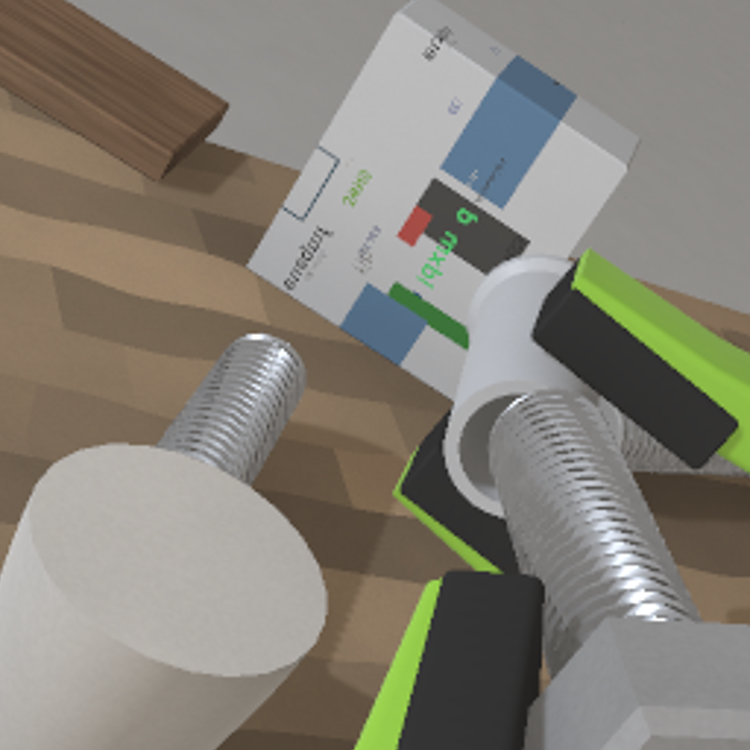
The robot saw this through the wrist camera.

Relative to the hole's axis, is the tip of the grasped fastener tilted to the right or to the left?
Left
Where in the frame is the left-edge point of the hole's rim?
(459, 443)
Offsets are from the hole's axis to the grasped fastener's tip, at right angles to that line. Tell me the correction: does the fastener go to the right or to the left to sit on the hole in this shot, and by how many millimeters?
To the left, 3.6 millimeters
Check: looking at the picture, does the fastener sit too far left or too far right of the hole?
Too far right
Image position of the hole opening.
(520, 451)
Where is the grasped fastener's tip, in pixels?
(548, 444)
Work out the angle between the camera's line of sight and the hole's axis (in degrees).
23.8°
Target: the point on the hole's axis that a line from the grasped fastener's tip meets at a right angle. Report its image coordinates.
(515, 482)
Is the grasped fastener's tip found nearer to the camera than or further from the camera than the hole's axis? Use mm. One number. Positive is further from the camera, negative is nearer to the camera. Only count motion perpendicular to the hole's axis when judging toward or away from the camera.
-5.9
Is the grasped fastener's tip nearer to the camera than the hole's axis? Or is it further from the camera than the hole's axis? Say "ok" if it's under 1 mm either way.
Nearer
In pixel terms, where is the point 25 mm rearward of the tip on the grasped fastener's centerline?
(582, 533)
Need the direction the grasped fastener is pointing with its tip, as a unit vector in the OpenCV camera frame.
[-0.19, -0.34, 0.92]
